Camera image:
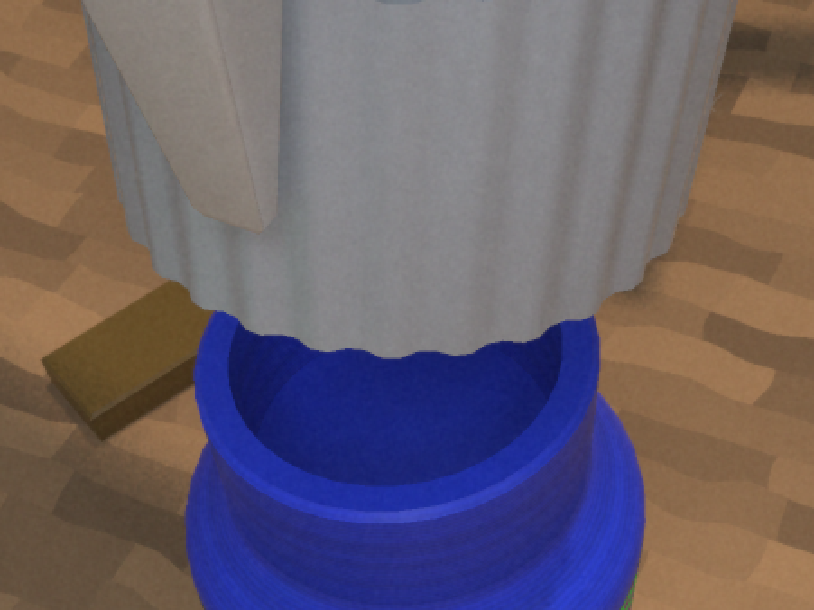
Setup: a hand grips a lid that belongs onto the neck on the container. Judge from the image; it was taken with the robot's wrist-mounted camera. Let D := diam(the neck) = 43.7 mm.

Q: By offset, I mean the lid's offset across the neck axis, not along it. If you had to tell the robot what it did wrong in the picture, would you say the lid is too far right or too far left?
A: I'd say it's too far right.
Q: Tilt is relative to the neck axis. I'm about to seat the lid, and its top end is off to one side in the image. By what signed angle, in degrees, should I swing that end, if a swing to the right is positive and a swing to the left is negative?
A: -6.0°
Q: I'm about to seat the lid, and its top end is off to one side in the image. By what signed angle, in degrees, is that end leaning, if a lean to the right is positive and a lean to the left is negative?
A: 6.0°
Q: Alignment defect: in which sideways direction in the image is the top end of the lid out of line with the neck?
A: Right
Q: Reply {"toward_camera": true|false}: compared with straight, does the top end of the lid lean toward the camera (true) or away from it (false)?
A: {"toward_camera": false}
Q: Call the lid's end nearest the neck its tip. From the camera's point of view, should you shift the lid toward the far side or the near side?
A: The far side
